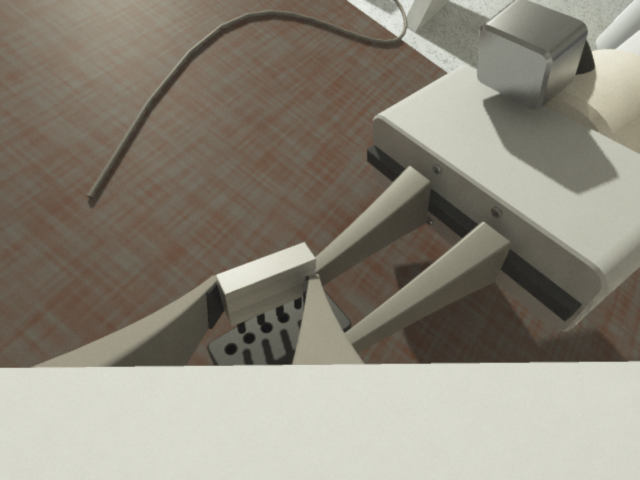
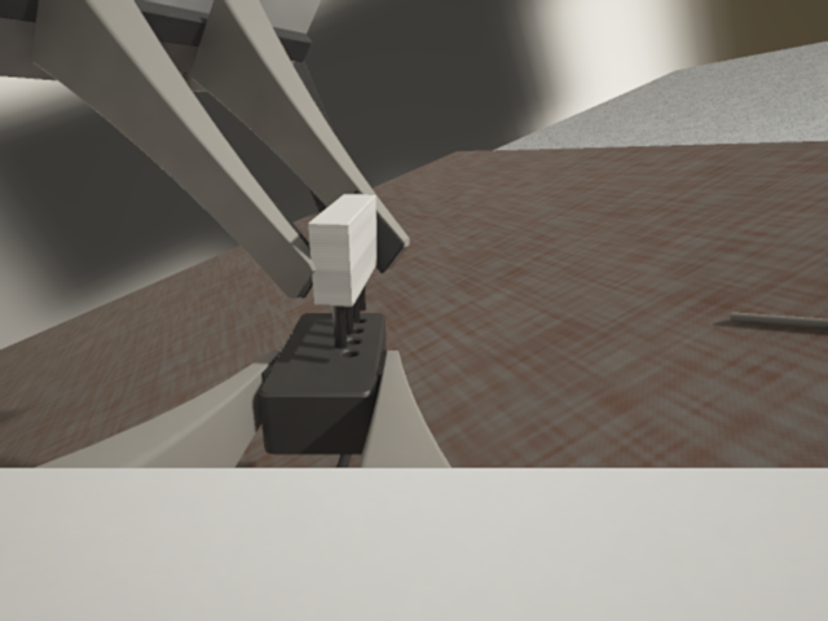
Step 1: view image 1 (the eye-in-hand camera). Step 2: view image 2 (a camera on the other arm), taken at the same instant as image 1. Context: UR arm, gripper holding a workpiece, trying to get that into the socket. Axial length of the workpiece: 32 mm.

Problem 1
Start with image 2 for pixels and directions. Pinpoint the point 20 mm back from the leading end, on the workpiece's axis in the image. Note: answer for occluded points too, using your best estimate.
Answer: (348, 254)
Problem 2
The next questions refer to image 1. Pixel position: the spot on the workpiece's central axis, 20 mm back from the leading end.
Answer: (268, 288)
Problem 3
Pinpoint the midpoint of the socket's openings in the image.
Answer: (258, 333)
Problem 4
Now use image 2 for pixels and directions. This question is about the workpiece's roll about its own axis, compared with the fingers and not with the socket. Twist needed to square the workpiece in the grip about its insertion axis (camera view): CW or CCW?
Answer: CW
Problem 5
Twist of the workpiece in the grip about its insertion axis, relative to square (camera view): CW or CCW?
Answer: CCW
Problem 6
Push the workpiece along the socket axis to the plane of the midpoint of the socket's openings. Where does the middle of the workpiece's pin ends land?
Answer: (352, 344)
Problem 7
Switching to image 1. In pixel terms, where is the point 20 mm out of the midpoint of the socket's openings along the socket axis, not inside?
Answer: (252, 306)
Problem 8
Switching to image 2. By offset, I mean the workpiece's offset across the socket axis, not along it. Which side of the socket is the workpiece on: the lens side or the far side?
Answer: the lens side
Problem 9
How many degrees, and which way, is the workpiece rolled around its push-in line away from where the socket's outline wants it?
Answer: 7° clockwise.
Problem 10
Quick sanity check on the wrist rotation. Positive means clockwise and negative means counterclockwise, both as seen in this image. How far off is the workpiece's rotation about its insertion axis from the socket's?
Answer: 7°
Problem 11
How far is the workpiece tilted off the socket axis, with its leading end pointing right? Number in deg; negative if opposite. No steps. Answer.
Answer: 0
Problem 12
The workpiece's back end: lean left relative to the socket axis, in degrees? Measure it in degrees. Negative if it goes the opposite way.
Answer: 0
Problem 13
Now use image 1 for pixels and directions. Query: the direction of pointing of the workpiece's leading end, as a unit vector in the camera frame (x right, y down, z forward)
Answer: [-0.05, 0.67, 0.74]
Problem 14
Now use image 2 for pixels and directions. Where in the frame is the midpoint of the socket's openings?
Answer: (354, 335)
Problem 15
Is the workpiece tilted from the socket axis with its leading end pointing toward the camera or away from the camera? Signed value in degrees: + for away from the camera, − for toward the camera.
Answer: 3
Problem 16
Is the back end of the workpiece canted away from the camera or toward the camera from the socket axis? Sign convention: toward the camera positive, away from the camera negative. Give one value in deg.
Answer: 3
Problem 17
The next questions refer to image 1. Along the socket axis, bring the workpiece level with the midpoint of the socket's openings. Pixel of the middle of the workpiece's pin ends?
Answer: (271, 324)
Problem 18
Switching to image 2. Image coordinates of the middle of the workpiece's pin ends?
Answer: (351, 326)
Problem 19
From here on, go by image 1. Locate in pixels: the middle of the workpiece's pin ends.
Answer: (270, 317)
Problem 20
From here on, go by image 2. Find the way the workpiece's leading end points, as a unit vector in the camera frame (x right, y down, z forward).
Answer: [0.00, 0.92, 0.39]
